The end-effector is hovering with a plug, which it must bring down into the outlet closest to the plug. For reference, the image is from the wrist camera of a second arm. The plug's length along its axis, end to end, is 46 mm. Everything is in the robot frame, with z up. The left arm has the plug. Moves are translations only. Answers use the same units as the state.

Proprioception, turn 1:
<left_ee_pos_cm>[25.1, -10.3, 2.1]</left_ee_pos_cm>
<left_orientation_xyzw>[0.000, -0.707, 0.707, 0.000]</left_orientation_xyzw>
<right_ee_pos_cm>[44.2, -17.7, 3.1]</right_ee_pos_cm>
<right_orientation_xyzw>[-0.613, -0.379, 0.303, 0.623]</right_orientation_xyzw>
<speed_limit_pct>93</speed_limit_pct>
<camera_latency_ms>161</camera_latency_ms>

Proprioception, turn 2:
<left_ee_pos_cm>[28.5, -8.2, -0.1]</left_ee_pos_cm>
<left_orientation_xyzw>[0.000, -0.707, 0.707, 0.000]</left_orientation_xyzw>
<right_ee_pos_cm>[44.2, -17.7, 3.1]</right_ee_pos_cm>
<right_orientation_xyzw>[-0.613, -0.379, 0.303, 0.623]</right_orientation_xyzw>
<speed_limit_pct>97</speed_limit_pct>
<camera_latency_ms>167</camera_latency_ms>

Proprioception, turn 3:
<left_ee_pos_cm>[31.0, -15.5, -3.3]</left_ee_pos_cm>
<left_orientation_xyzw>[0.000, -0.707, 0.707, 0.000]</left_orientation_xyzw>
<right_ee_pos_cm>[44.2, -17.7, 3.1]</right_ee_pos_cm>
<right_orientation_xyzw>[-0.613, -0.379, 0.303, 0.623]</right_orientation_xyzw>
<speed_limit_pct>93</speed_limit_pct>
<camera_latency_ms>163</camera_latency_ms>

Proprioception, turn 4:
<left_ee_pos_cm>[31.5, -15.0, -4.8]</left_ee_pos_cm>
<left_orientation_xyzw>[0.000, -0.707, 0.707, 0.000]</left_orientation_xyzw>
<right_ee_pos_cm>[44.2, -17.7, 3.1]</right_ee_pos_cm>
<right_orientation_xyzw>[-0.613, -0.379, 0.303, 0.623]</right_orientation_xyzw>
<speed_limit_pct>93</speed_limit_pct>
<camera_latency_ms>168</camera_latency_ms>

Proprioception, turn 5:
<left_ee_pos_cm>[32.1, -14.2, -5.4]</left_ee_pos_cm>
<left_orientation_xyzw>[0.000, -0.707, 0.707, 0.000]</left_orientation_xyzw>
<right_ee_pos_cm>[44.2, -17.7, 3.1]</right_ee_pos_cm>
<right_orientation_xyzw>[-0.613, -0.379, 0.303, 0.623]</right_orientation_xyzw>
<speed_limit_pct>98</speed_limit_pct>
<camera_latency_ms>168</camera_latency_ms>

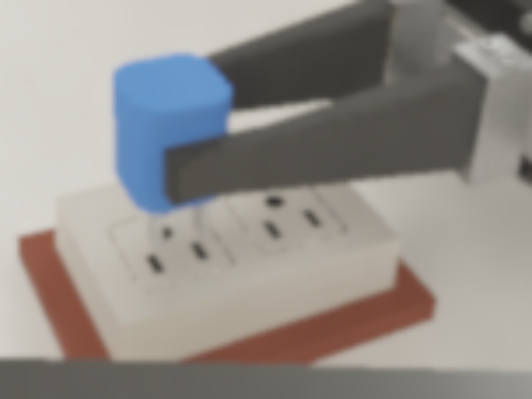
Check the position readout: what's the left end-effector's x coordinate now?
32.1
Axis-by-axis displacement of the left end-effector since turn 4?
[0.6, 0.8, -0.6]
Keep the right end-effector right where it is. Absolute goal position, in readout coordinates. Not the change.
[44.2, -17.7, 3.1]
